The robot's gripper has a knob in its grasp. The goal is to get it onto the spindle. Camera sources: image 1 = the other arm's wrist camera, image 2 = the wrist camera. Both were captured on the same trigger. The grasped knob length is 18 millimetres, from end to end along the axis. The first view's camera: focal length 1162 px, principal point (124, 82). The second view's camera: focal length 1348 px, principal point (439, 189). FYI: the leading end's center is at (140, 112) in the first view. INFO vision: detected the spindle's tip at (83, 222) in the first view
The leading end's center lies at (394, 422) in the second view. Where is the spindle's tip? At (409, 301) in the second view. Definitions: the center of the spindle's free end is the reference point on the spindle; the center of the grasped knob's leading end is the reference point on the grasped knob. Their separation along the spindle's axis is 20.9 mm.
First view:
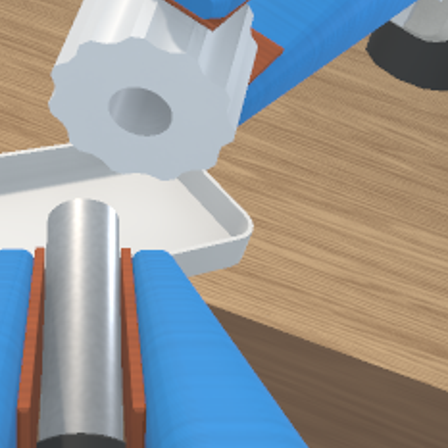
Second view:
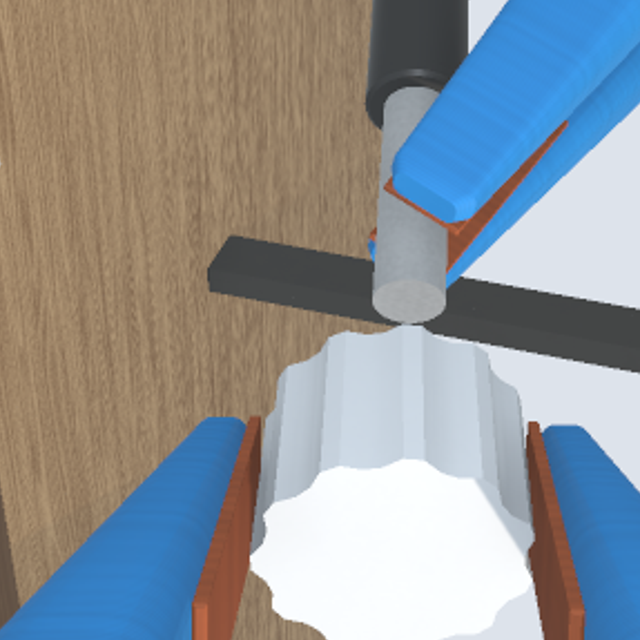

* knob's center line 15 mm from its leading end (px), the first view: (164, 41)
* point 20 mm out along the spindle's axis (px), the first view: (84, 103)
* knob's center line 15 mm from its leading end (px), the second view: (394, 536)
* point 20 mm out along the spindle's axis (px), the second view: (403, 454)
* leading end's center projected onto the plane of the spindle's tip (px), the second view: (401, 260)
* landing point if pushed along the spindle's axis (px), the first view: (144, 234)
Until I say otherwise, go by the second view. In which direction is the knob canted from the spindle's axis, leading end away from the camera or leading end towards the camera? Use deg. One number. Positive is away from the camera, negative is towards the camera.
+15
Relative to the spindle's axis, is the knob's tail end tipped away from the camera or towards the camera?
towards
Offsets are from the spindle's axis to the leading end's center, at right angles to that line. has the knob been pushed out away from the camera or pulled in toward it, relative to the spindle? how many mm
pulled in toward the camera, 7.8 mm
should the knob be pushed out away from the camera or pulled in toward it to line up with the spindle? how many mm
pushed out away from the camera, 7.8 mm
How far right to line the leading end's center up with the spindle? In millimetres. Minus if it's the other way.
+1.0
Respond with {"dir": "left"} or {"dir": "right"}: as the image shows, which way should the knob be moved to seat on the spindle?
{"dir": "right"}
